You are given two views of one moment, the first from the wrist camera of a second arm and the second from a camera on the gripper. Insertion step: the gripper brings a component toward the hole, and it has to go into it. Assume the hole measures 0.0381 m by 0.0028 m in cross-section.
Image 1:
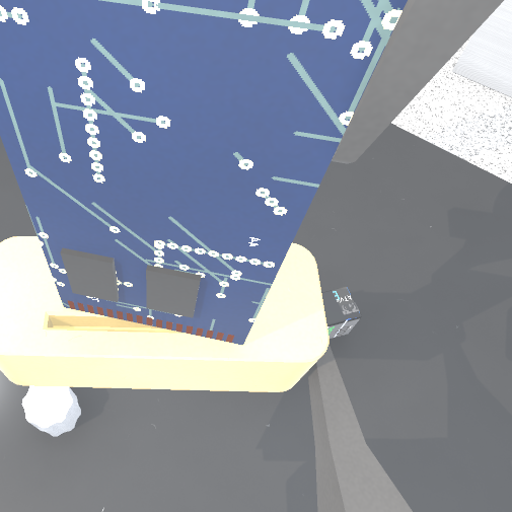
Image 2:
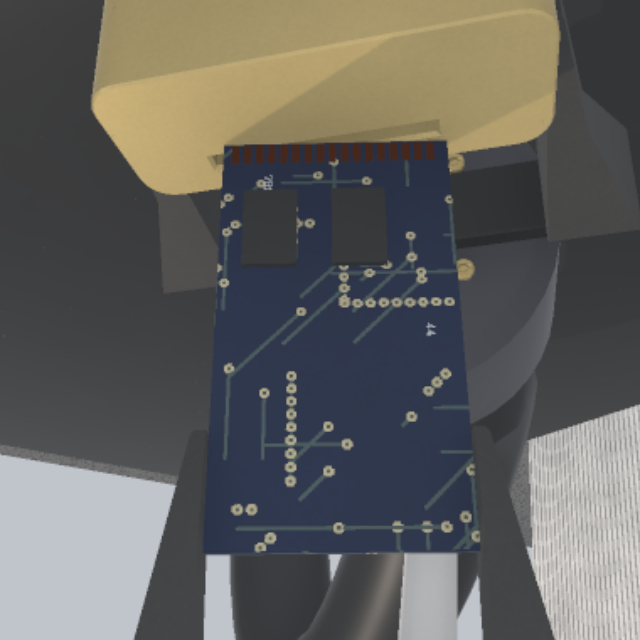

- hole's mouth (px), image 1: (141, 322)
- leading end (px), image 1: (152, 322)
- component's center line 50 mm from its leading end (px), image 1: (154, 134)
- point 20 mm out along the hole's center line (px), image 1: (139, 273)
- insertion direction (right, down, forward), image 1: [0.00, 0.48, 0.88]
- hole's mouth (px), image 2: (321, 146)
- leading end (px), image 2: (335, 145)
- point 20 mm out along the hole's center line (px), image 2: (322, 248)
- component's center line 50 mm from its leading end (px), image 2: (339, 428)
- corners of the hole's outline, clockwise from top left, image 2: (211, 158), (435, 122), (437, 133), (216, 168)
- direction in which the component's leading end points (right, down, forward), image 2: [0.00, -0.92, 0.38]
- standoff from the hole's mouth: 0.2 mm
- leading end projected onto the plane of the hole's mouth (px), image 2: (335, 144)
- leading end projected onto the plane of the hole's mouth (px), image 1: (152, 323)

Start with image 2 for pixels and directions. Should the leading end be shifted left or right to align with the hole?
left

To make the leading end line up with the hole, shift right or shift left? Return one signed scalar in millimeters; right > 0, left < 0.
-2.2

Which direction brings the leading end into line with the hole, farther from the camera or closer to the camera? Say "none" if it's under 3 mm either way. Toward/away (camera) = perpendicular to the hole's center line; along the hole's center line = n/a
none

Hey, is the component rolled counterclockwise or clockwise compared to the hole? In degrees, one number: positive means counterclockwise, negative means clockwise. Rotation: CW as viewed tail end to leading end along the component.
-11

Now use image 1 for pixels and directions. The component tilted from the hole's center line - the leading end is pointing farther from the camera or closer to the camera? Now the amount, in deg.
0 degrees
